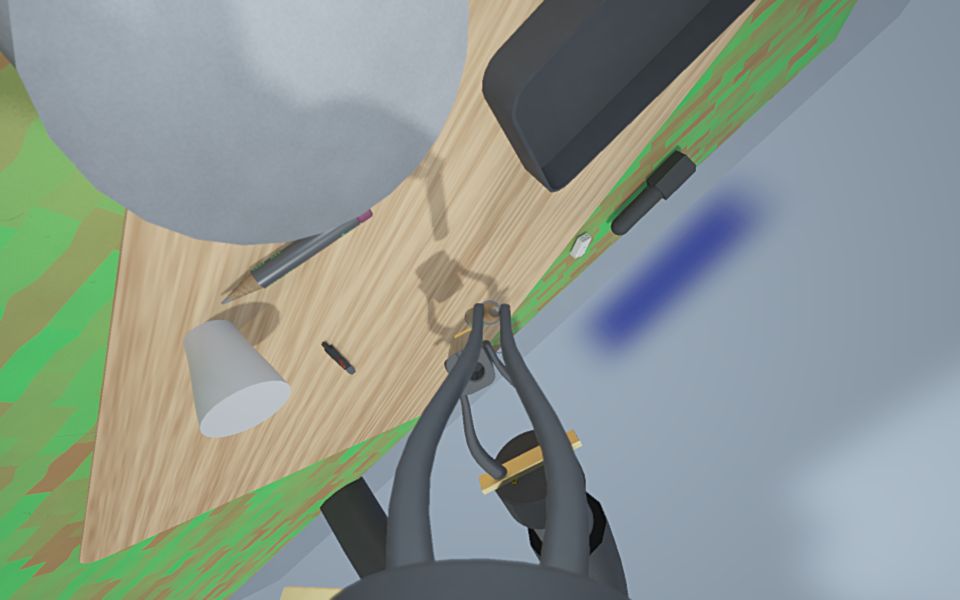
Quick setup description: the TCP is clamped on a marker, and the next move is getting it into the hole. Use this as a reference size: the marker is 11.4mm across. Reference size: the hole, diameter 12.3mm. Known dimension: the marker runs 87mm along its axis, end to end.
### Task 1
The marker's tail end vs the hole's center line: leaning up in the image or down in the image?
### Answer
Up

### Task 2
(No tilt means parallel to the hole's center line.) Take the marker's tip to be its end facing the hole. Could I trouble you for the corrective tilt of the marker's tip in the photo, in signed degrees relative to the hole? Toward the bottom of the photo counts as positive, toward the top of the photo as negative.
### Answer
-9°

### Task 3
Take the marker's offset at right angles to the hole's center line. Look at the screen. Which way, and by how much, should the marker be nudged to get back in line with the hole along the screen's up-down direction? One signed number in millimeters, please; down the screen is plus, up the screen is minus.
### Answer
+33.8 mm

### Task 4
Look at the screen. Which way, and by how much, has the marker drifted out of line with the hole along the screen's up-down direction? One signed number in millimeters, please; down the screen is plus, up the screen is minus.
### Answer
-33.8 mm

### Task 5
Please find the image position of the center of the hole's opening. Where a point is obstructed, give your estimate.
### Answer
(474, 371)

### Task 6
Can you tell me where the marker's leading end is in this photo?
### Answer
(473, 317)

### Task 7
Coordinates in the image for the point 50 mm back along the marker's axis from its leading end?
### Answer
(484, 313)

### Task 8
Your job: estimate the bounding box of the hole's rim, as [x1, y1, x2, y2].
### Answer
[464, 361, 484, 380]

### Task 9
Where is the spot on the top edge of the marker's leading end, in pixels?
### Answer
(473, 309)

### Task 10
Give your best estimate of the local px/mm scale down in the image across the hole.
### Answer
1.6

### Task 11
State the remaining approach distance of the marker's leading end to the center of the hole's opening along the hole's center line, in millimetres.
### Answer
Can't tell exactly when looking along the axis: roughly 0 to 13 mm. A look from the side would help.

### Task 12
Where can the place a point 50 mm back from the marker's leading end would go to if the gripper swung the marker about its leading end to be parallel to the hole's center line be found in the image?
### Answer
(474, 330)

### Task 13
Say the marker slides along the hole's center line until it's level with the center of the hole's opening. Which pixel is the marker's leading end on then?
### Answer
(473, 317)

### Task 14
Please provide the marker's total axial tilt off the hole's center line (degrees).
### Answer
11°
